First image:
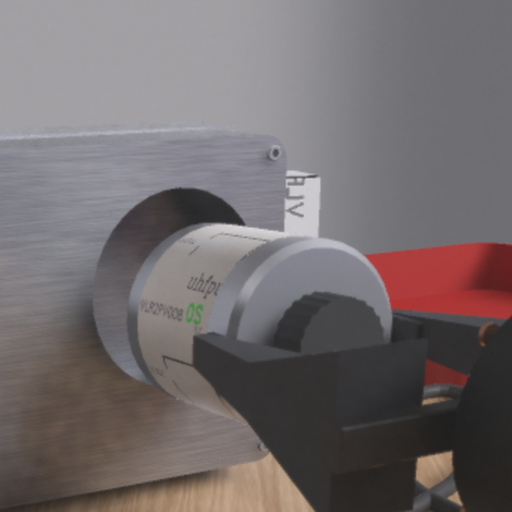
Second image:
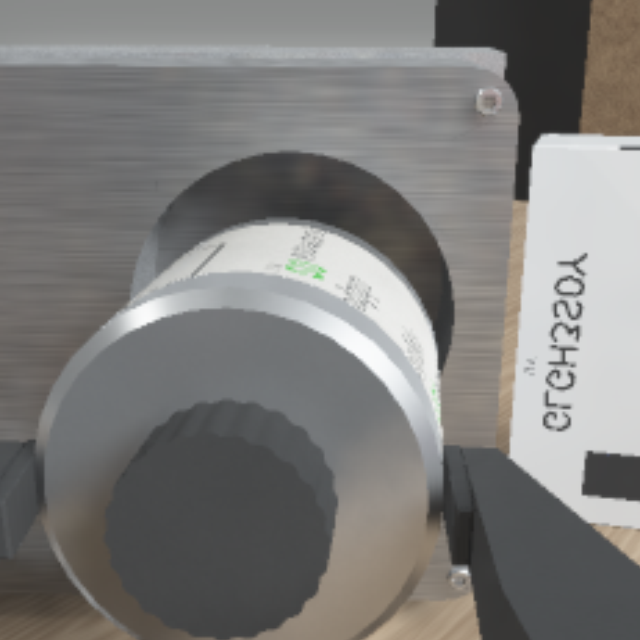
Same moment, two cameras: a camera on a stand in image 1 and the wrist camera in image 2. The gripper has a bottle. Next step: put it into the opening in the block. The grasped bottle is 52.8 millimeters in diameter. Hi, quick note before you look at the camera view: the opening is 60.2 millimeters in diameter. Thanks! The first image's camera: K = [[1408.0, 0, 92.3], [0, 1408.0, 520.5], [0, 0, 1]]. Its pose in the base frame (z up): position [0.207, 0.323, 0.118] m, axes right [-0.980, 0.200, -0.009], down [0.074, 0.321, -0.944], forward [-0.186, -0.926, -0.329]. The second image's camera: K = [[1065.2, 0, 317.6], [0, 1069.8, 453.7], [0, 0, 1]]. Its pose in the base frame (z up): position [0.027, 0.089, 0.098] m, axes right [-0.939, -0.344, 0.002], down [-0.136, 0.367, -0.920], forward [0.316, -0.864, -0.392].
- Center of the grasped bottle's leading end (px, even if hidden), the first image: (202, 312)
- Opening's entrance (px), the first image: (178, 289)
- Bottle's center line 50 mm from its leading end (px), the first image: (298, 337)
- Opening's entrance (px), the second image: (291, 319)
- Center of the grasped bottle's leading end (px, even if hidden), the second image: (287, 368)
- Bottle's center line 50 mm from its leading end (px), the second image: (243, 475)
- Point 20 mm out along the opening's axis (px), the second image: (285, 352)
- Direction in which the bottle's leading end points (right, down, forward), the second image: [0.09, -0.36, 0.93]
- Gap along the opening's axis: 13.2 mm
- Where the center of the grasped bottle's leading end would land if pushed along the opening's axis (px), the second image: (291, 346)
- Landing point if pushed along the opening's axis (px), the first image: (177, 306)
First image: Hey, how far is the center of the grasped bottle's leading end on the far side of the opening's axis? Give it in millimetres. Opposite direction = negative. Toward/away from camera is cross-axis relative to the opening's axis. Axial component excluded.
1.5
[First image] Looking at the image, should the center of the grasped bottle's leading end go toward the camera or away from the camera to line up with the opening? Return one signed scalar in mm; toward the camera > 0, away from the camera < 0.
1.5
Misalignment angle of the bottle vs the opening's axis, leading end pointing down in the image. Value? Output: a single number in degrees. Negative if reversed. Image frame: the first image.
1
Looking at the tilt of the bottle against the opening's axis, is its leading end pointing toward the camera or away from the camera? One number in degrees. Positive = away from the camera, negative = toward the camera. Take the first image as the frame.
4
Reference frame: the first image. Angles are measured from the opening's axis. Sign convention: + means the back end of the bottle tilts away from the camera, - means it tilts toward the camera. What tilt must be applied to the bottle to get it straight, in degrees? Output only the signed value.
+4
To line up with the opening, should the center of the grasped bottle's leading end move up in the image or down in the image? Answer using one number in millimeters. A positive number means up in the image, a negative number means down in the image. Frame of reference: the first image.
4.9
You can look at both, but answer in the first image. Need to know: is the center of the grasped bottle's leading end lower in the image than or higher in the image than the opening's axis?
Lower
